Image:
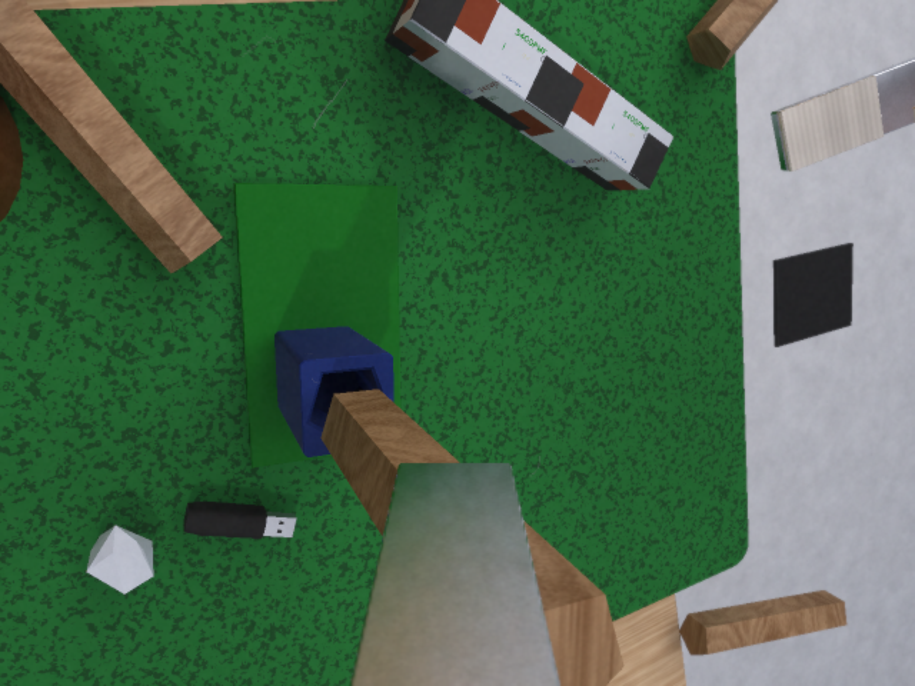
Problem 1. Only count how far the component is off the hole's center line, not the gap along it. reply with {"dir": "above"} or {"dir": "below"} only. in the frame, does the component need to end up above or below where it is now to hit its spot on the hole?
{"dir": "above"}
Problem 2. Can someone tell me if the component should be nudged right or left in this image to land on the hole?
It should be nudged right.
